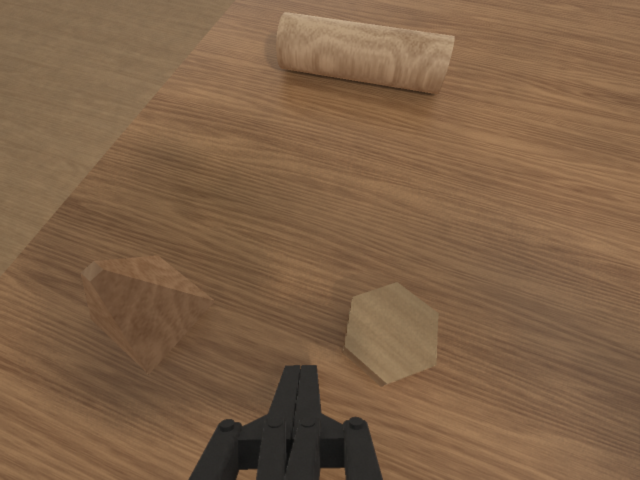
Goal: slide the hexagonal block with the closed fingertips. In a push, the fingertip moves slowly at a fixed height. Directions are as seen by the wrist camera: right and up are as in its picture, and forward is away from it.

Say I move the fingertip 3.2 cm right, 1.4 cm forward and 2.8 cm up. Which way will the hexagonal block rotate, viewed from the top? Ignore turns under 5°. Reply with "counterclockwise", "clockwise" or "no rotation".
clockwise

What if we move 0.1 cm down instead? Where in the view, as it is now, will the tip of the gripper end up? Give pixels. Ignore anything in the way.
(301, 378)
